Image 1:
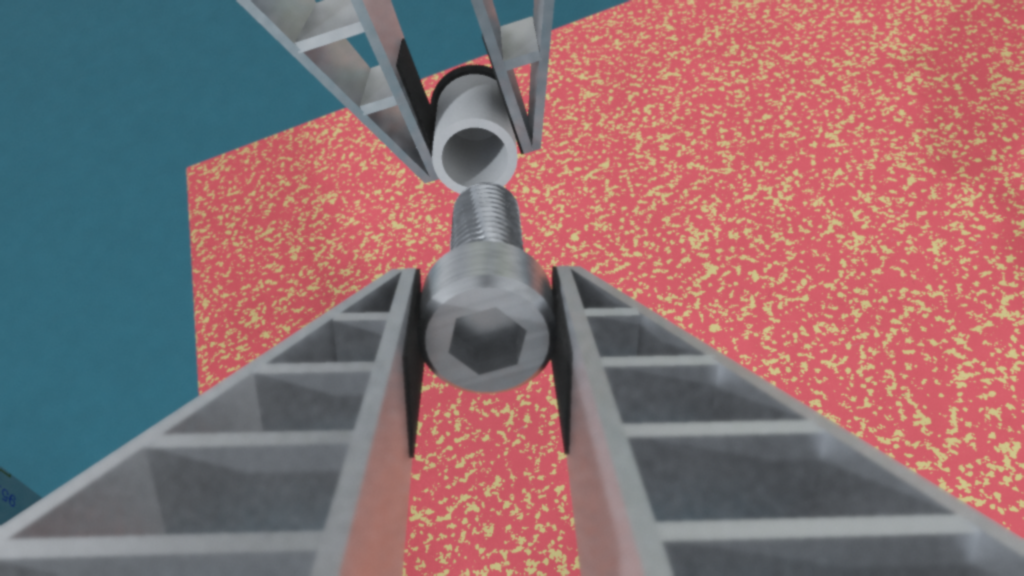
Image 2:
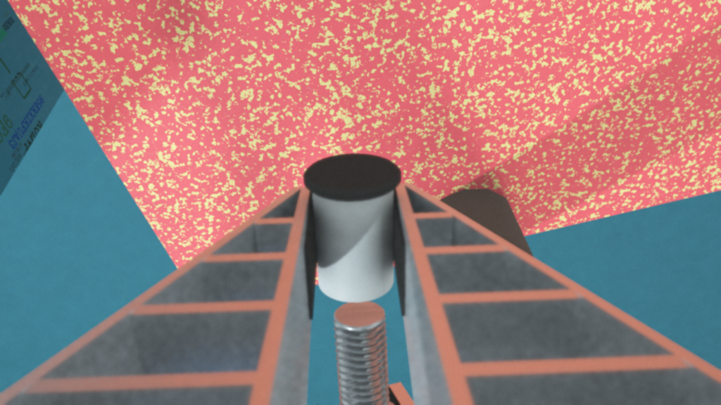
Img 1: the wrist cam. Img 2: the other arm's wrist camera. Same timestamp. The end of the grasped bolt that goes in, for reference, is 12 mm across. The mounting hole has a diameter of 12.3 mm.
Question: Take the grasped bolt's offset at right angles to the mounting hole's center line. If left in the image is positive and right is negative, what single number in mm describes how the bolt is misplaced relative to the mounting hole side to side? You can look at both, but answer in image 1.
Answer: -2 mm
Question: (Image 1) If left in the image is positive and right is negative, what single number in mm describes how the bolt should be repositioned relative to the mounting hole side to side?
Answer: +2 mm
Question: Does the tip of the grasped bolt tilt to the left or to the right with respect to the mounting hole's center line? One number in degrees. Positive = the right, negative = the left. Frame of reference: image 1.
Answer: 0
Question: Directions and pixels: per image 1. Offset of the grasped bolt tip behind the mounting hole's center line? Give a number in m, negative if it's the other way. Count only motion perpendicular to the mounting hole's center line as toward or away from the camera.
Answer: +0.004
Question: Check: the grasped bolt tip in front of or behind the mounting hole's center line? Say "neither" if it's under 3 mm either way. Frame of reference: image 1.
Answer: behind
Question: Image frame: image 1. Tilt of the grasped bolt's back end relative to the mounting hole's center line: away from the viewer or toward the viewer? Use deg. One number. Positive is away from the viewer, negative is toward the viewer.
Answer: -5
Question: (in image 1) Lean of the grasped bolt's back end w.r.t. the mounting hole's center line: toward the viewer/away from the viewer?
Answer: toward
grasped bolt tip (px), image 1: (486, 212)
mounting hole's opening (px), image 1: (474, 158)
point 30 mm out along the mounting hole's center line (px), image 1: (474, 242)
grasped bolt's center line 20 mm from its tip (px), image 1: (486, 264)
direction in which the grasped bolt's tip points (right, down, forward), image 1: [-0.03, -0.48, 0.88]
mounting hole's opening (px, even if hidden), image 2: (355, 280)
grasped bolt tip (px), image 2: (359, 313)
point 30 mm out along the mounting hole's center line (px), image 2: (359, 388)
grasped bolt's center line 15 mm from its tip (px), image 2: (362, 368)
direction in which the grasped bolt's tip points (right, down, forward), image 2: [-0.05, -0.93, -0.36]
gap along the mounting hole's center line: 0.012 m
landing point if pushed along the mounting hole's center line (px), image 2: (357, 267)
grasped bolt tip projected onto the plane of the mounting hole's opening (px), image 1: (485, 180)
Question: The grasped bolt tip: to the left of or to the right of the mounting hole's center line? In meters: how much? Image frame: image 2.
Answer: 0.000 m
